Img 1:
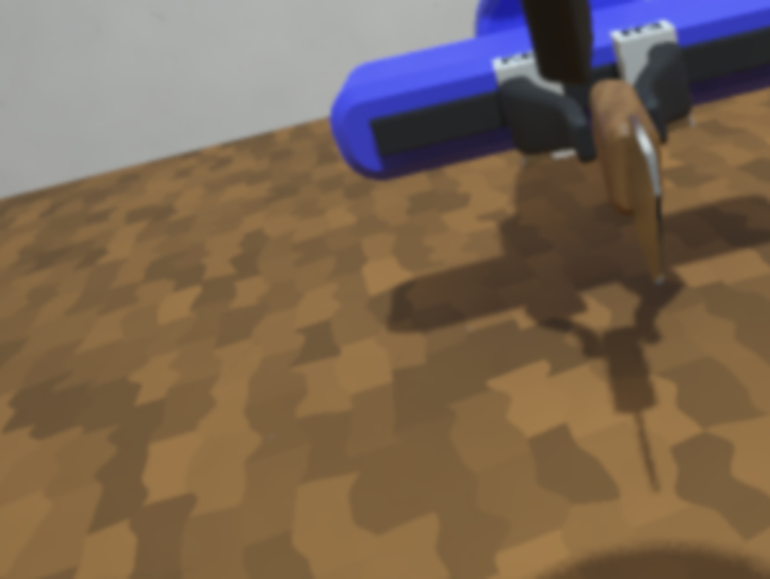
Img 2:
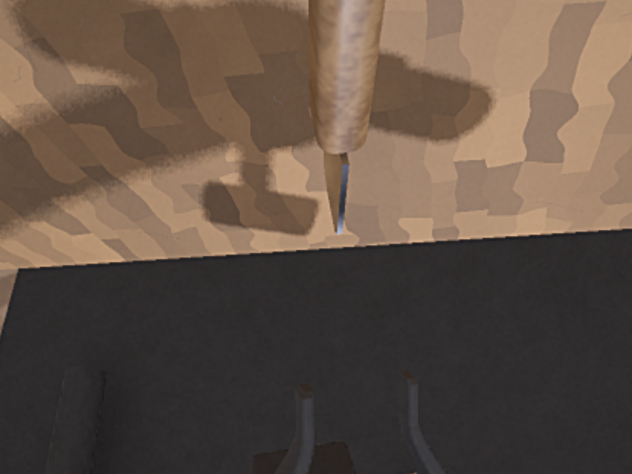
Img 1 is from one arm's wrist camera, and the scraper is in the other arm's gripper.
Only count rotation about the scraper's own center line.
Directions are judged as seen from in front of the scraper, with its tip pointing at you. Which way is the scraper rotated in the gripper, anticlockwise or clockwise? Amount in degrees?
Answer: 10° clockwise

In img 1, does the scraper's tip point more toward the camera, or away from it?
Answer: toward
